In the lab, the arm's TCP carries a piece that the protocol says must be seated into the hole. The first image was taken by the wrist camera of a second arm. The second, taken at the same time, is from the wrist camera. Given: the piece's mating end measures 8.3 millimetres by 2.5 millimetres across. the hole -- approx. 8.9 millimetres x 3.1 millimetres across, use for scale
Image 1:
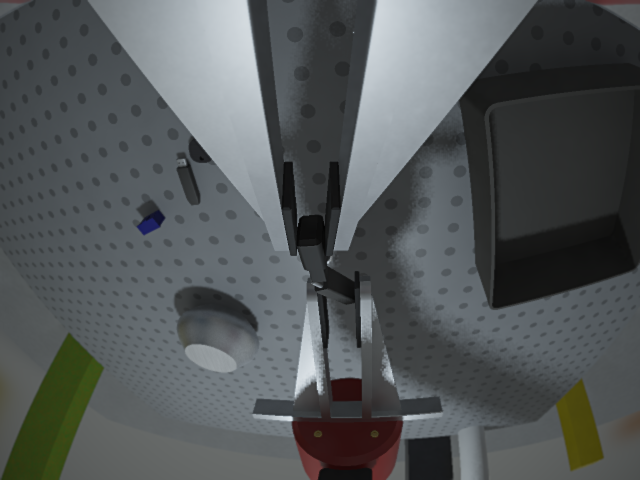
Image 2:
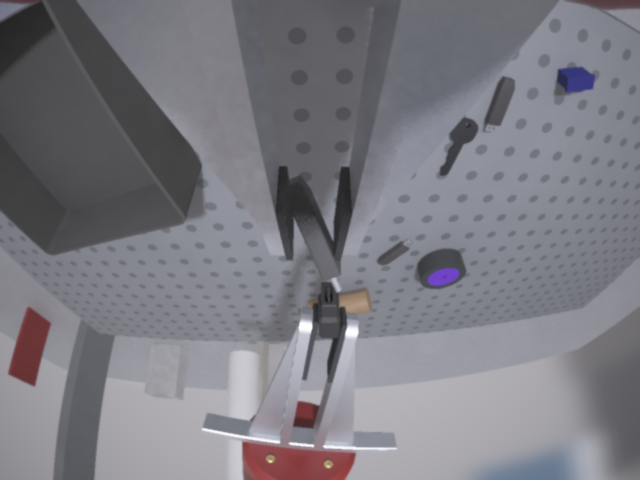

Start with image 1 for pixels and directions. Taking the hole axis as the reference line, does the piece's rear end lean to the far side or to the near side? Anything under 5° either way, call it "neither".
Far side
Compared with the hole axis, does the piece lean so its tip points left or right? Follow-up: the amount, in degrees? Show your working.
Tip at (312, 274)
30 mm back along its center line: (344, 290)
If it were straight, that would be at (323, 311)
The difference has a component of 26.0 px right
At about 2.12 px/mm, that's 26.0 / 2.12 = 12.3 mm
Its rear end leans asin(12.3 / 30) = 24° that way, so its tip points left
Final answer: 24° left
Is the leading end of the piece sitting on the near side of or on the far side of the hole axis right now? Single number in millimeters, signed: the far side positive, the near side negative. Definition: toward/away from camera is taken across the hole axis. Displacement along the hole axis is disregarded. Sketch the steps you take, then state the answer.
Image 1: tip at (312, 274), hole at (320, 270)
Image 2: tip at (338, 285), hole at (328, 293)
Let g be the gap along the axis, d the offset away from image 1's camera, and s the offset to the right in image 1
s ≈ -3.5 mm
In image 1 it looks 0.6 mm out along the axis: 0.62 g - 0.78 d - 0.02 s = 0.6
In image 2 it looks 2.8 mm out along the axis: 0.59 g + 0.78 d + 0.21 s = 2.8
Solving: g = 3.4 mm, d = 2.0 mm
Final answer: 2.0
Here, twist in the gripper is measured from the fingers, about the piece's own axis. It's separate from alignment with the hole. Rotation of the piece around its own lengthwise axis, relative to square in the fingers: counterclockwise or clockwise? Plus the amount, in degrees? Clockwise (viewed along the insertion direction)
4° clockwise
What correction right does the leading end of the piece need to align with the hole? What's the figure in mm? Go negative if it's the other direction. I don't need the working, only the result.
3.5
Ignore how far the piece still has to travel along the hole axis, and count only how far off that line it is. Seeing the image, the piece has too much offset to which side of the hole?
The left
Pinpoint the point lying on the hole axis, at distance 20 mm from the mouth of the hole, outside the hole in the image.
(327, 298)
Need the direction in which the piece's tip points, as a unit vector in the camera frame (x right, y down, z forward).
[-0.49, -0.34, -0.80]
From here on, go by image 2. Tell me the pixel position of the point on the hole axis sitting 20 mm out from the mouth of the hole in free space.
(328, 257)
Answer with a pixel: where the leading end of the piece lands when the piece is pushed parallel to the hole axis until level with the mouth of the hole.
(338, 291)
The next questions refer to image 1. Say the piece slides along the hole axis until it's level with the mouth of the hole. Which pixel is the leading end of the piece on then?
(310, 269)
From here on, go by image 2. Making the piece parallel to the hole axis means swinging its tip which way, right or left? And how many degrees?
20° left
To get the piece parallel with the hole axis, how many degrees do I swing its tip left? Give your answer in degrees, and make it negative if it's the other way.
20
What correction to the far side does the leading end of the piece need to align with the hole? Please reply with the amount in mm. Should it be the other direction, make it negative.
-1.1
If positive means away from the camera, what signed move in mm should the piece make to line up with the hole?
-1.1 mm
